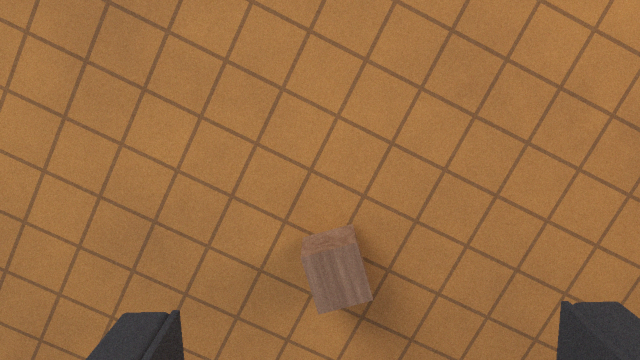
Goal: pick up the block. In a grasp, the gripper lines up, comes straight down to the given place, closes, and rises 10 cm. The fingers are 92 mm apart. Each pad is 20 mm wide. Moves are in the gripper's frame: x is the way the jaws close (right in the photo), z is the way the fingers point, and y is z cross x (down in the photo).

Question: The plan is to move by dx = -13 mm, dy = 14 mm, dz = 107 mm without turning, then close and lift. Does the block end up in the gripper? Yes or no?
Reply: Yes

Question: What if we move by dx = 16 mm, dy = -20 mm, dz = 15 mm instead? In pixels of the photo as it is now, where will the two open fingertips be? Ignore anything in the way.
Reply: (252, 248) and (598, 239)

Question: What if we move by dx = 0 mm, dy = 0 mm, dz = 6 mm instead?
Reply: (190, 333) and (546, 325)

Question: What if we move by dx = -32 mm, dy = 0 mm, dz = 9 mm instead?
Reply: (72, 331) and (420, 323)

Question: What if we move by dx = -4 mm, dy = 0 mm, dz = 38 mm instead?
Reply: (202, 282) and (489, 276)

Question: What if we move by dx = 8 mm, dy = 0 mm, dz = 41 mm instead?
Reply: (241, 277) and (522, 271)

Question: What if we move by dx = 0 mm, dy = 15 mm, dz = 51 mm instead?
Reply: (226, 306) and (487, 300)
